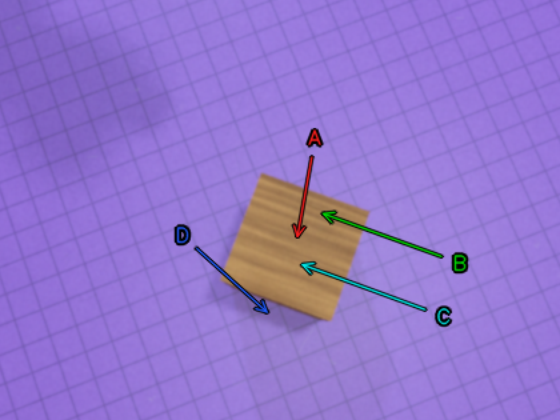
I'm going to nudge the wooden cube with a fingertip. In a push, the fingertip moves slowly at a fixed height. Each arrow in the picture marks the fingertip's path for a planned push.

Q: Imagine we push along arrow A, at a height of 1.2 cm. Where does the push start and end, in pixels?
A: From (311, 156) to (297, 236)

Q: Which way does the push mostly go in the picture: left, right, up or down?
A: down

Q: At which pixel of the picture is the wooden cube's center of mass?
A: (293, 253)

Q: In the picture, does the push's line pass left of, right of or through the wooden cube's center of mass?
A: Through it

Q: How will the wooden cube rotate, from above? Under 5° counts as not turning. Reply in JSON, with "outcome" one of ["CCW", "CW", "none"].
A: {"outcome": "none"}
